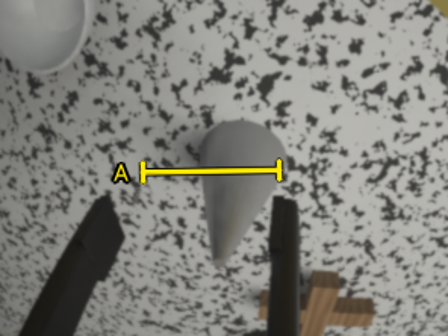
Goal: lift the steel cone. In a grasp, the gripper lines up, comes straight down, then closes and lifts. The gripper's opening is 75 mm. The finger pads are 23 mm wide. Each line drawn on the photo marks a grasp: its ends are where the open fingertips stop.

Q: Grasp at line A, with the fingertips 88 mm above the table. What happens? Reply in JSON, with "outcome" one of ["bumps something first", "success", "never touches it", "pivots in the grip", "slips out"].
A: {"outcome": "never touches it"}
